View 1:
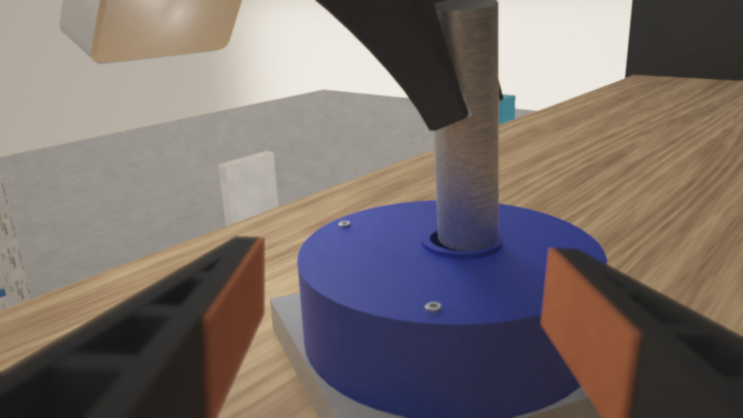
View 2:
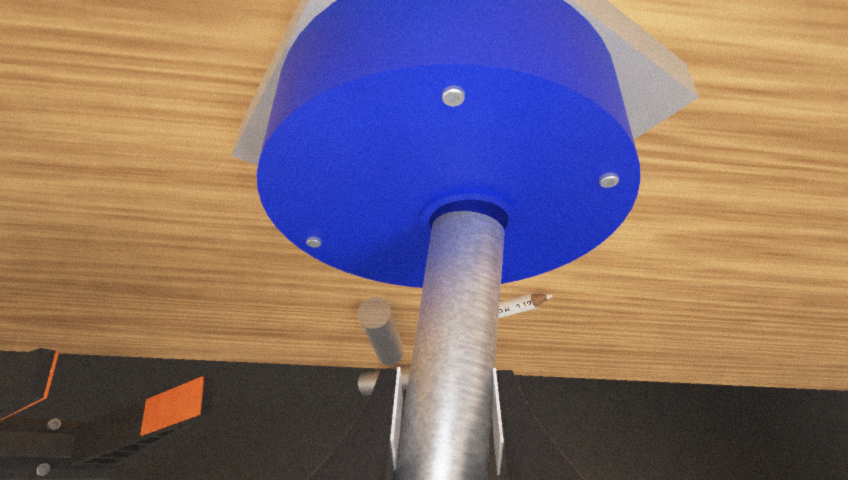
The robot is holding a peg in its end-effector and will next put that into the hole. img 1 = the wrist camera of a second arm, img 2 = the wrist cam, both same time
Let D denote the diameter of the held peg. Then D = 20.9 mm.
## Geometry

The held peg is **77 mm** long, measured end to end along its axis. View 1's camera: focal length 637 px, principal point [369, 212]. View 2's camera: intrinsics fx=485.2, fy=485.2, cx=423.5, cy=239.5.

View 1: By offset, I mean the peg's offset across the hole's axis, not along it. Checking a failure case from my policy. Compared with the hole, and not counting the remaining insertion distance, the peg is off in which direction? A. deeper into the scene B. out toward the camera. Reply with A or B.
B
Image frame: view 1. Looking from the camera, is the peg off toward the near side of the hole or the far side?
Near side
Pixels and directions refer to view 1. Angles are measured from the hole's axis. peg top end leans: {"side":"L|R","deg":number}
{"side":"L","deg":2}
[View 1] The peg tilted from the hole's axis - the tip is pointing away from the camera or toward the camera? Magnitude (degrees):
away, 7°
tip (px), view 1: [468, 235]
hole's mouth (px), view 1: [462, 238]
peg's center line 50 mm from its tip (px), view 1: [464, 95]
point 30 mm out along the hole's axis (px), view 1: [462, 155]
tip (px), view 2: [467, 231]
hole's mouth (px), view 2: [468, 222]
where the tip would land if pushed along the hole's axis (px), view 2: [467, 226]
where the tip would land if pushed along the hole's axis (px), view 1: [468, 239]
